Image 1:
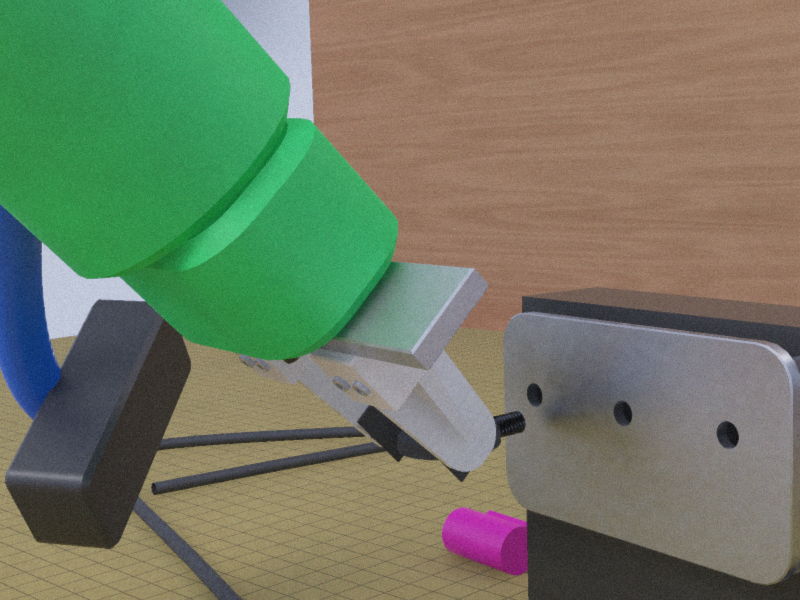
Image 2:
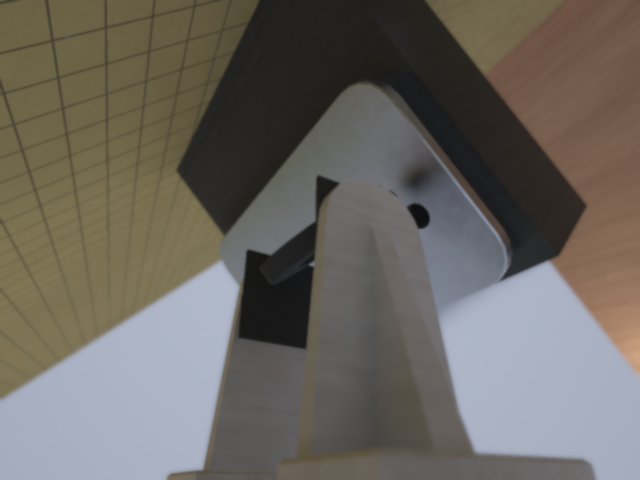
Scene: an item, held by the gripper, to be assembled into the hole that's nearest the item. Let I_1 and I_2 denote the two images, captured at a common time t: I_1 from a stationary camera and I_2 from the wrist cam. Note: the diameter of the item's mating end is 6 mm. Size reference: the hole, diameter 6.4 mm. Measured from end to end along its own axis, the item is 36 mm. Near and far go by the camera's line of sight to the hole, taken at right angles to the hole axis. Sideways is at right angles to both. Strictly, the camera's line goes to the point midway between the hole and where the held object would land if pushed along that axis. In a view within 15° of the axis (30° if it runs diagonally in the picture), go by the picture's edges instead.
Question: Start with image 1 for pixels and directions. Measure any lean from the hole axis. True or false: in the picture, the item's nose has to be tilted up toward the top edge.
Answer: False
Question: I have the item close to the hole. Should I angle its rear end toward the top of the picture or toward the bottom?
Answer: Top
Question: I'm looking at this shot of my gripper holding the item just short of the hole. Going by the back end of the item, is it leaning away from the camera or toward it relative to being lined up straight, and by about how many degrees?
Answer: Away from the camera, 5.2°
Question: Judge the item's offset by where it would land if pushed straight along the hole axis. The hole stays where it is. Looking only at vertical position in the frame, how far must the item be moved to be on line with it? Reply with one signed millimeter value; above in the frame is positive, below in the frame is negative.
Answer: +6.2 mm
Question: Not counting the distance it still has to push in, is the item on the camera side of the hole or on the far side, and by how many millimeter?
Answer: On the far side, 1.8 mm.
